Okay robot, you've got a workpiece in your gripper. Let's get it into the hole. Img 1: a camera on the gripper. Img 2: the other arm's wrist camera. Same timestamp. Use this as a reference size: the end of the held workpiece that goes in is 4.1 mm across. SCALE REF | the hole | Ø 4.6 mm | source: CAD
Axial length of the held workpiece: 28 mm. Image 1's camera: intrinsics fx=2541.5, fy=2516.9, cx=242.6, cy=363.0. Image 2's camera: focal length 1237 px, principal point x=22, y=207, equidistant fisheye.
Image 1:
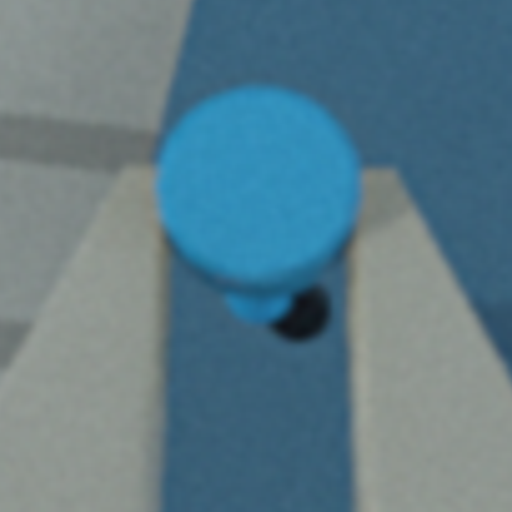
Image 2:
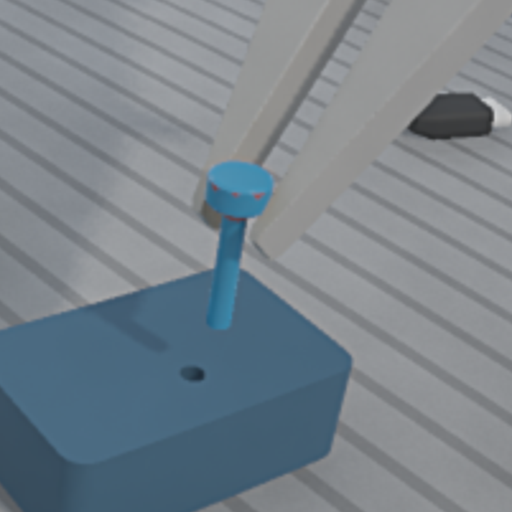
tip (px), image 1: x=258, y=290
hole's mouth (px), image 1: x=297, y=308
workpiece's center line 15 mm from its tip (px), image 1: x=258, y=237
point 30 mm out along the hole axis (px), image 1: x=307, y=204
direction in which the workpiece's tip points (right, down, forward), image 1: [0.00, 0.17, 0.99]
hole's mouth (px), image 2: x=192, y=373
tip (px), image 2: x=217, y=322
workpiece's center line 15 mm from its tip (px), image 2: x=230, y=246
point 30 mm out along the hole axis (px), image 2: x=216, y=224
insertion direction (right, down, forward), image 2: [-0.05, 0.87, 0.50]
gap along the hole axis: 12 mm
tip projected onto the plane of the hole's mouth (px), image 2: x=208, y=378
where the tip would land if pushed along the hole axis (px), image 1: x=258, y=325
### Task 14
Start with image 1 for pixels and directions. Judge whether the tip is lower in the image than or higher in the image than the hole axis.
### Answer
lower
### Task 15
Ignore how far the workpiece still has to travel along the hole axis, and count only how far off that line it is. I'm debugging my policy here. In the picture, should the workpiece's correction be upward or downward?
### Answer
Upward
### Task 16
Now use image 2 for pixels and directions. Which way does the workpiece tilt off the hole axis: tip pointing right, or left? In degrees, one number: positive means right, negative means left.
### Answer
0
